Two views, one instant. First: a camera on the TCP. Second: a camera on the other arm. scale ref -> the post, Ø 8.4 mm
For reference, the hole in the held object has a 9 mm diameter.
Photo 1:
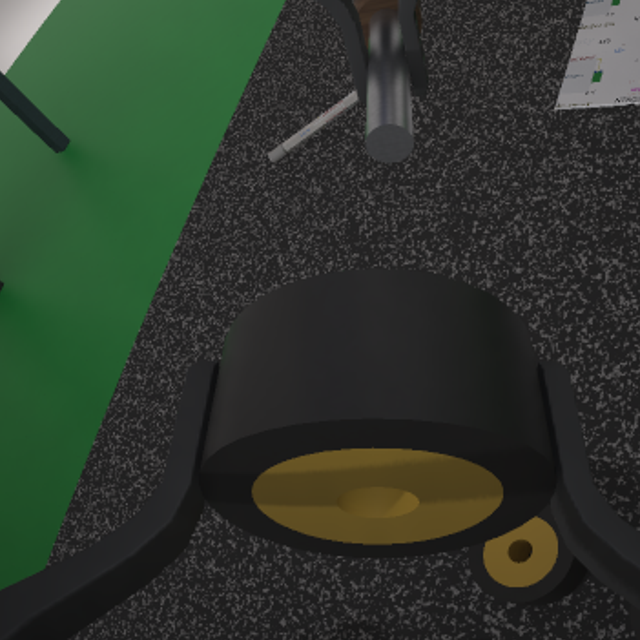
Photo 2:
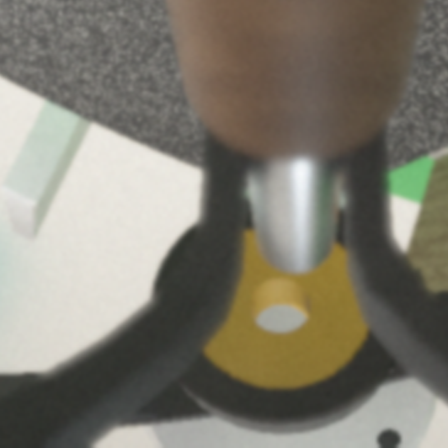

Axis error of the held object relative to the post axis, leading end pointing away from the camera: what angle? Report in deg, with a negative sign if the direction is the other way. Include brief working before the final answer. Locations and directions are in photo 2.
Leading end at (280, 305)
10 mm back along its center line: (281, 317)
If it were straight, that would be at (281, 317)
The difference has a component of 0.0 px further from the camera
At about 5.64 px/mm, that's 0.0 / 5.64 = 0.0 mm
Its tail end leans asin(0.0 / 10) = 0° that way
So: 0

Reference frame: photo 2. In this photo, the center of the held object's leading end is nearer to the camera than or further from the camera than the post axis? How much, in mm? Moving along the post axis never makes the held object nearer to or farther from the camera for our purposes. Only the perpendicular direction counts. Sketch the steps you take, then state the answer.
Photo 2: leading end at (280, 305), post at (295, 238)
Photo 1: leading end at (378, 364), post at (389, 144)
Let g be the gap along the axis, d the offset away from photo 2's camera, and s the offset to the right in photo 2
s ≈ -2.2 mm
In photo 2 it looks 11.0 mm out along the axis: 0.29 g - 0.96 d - 0.03 s = 11.0
In photo 1 it looks 28.6 mm out along the axis: 0.6 g + 0.79 d - 0.12 s = 28.6
Solving: g = 44.5 mm, d = 2.1 mm
So: Further, 2.1 mm
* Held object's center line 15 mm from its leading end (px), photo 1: (377, 466)
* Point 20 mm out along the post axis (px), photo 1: (390, 223)
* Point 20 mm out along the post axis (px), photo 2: (295, 279)
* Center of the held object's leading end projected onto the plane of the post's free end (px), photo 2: (274, 223)
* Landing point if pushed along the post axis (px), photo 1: (379, 154)

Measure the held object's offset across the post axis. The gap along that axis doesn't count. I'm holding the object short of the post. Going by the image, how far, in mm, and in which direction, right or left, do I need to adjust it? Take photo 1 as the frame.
1.8 mm, right

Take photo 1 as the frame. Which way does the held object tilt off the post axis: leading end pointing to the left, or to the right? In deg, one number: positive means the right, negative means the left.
0
